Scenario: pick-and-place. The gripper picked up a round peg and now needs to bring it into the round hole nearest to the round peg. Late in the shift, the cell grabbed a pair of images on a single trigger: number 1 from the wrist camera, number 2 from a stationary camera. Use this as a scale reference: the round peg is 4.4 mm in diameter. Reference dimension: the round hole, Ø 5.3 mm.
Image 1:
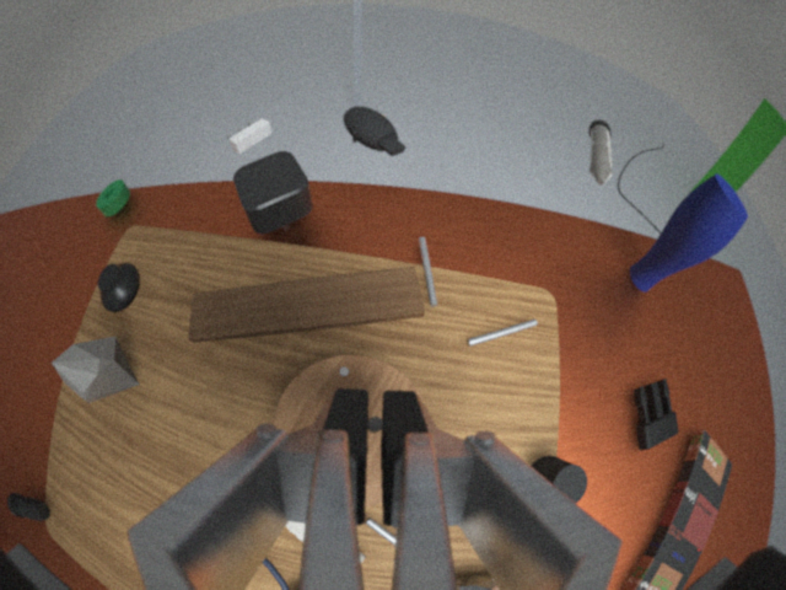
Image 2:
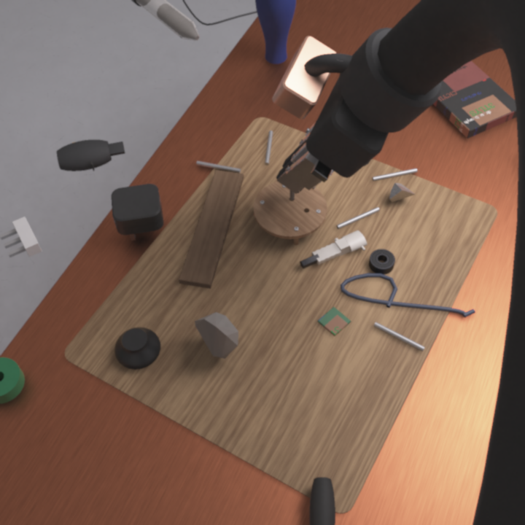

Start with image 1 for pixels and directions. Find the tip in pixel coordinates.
(374, 427)
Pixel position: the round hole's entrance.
(374, 427)
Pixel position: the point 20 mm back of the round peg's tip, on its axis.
(374, 426)
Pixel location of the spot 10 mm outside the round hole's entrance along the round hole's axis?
(374, 426)
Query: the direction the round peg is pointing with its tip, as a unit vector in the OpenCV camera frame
[-0.07, 0.44, 0.90]
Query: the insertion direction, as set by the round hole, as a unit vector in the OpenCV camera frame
[-0.07, 0.44, 0.90]
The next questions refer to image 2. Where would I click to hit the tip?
(292, 198)
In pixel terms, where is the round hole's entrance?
(291, 199)
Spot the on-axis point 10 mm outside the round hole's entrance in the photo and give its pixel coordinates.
(291, 192)
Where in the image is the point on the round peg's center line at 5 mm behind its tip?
(292, 194)
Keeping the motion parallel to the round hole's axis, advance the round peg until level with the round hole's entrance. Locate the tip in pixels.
(291, 199)
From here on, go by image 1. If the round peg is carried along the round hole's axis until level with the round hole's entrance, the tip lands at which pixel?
(374, 427)
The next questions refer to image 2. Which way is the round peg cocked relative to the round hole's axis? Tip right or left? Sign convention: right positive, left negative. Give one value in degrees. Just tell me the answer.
0
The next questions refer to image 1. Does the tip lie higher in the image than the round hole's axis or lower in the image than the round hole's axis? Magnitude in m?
0.0003 m lower
